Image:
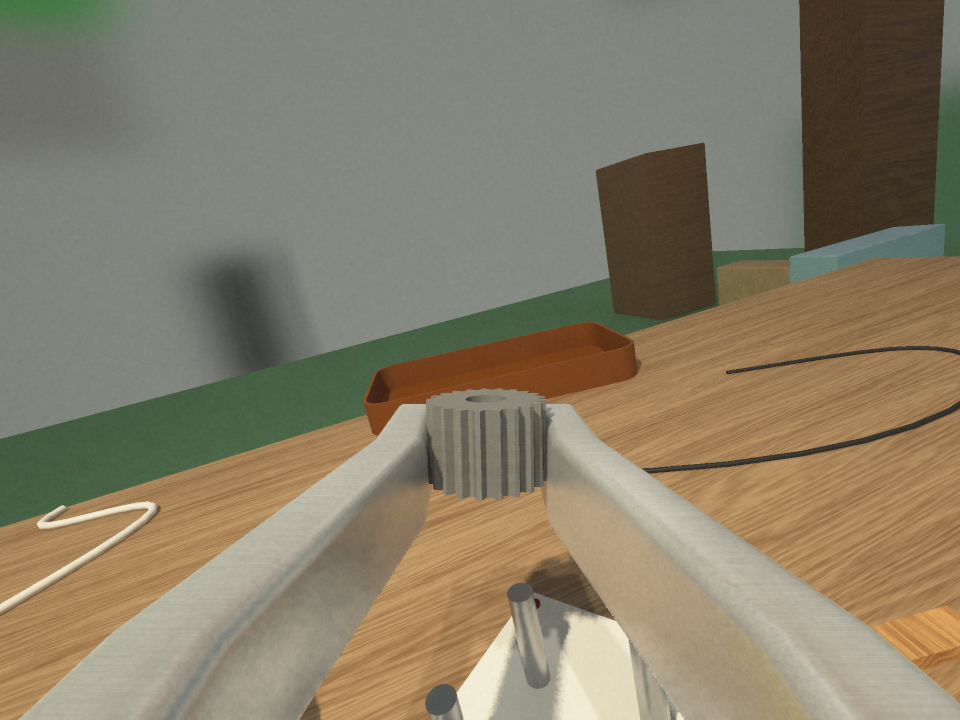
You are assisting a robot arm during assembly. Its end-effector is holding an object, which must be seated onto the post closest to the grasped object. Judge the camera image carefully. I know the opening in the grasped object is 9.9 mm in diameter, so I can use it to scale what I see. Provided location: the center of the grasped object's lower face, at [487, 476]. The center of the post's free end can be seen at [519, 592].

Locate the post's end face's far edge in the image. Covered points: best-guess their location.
[517, 583]
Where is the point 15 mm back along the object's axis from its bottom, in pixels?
[486, 417]
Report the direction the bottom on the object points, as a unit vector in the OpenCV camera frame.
[0.02, 0.99, 0.11]
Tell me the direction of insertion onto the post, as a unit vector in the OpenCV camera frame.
[0.20, 0.94, 0.26]
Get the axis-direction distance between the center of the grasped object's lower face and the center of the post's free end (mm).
46.3 mm
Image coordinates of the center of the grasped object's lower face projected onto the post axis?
[489, 453]
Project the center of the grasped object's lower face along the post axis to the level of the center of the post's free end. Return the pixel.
[520, 625]
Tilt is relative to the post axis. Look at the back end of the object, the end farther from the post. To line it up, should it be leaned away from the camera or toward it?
Toward it
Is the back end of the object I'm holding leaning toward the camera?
No.
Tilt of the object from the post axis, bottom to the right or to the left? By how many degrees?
left, 11°
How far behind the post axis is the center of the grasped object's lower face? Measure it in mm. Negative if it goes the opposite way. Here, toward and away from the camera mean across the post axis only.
-12.1
